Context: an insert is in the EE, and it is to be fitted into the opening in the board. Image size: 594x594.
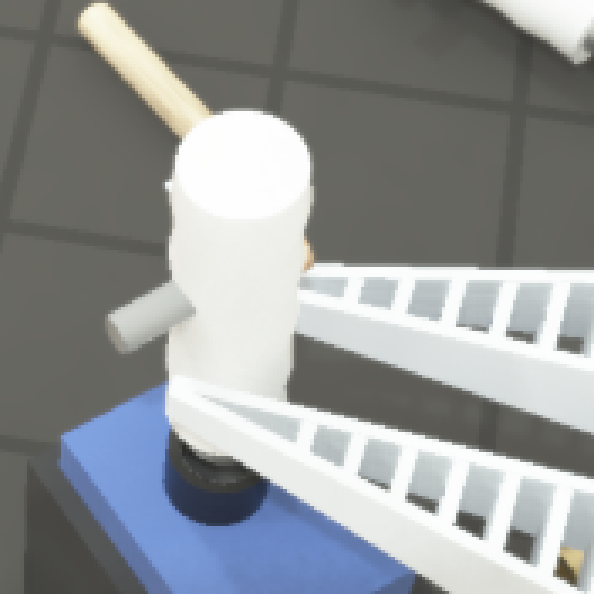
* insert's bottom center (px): (223, 431)
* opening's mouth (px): (221, 446)
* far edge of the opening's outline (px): (226, 413)
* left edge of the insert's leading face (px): (187, 426)
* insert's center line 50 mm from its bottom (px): (239, 211)
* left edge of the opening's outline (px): (181, 439)
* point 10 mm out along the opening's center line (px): (228, 405)
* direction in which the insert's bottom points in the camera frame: [0.06, 0.50, 0.87]
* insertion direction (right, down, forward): [0.01, 0.53, 0.85]
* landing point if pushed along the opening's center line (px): (222, 440)
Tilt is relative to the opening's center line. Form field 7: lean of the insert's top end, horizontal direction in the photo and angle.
Left, 3°
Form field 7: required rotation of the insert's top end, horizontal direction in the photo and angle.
Right, 3°
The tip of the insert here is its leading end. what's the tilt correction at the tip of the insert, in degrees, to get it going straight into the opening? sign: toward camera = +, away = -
+3°
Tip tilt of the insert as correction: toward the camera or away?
As correction, the tip should be tilted 3° toward the camera.
